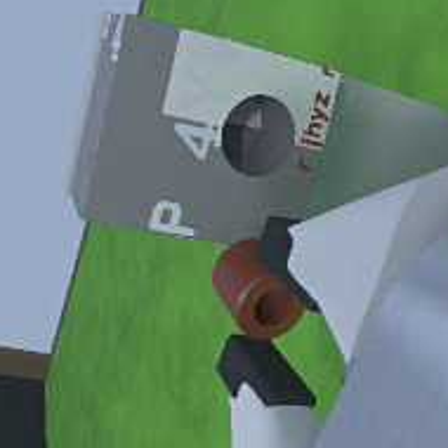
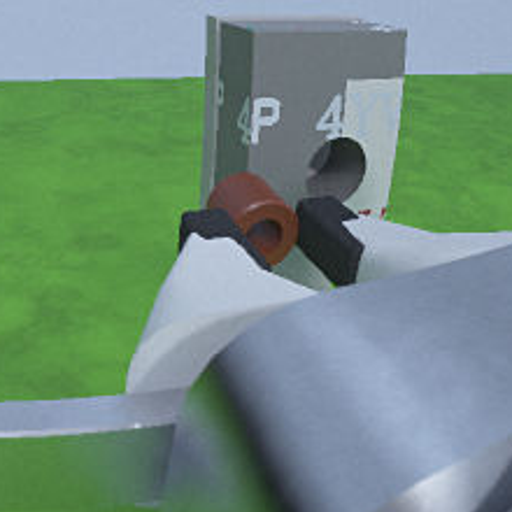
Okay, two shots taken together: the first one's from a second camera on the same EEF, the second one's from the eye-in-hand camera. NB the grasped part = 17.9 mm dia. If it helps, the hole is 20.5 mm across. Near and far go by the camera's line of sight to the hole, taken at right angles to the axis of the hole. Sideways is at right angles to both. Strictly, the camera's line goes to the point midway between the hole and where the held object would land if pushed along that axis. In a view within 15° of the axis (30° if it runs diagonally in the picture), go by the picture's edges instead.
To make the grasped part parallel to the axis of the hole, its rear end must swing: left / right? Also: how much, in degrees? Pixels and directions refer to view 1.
0 deg
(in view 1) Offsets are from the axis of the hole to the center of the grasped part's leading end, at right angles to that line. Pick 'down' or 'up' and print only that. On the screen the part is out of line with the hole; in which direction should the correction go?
up
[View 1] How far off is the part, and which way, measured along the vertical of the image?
32.7 mm toward the bottom
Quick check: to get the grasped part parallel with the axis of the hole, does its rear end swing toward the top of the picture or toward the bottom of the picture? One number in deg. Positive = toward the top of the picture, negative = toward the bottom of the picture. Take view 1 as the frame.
+2
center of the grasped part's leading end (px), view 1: (245, 272)
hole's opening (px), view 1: (259, 136)
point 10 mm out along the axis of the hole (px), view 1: (276, 144)
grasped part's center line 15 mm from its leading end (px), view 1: (268, 300)
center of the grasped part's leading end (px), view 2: (239, 205)
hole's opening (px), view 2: (337, 172)
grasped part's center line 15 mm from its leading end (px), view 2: (259, 231)
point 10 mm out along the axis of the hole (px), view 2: (355, 185)
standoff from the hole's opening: 6.7 mm
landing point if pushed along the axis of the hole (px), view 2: (230, 195)
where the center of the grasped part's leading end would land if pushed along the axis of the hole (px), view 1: (236, 261)
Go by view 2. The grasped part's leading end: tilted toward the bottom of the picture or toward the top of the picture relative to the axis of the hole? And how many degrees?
up, 1 deg
